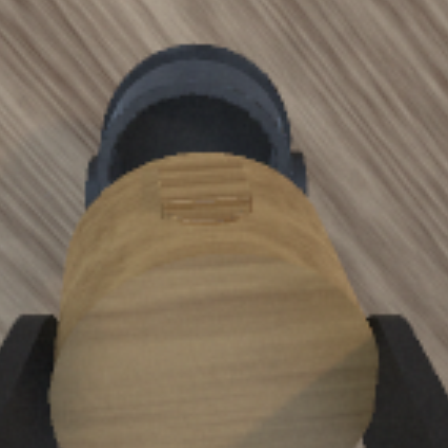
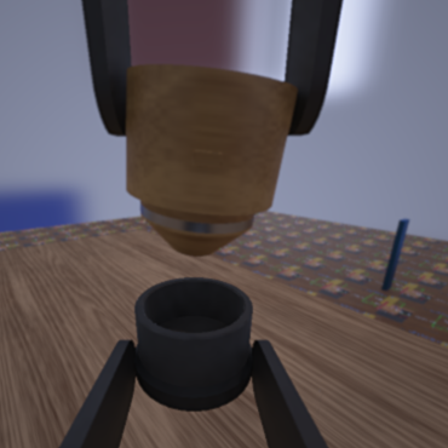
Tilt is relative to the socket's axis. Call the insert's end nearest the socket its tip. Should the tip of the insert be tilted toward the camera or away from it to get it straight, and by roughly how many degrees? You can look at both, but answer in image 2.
Toward the camera, 4°
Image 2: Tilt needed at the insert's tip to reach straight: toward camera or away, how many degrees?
Toward, 4°
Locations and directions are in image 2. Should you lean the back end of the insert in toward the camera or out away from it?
away
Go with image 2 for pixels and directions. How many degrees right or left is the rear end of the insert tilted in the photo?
6° right.
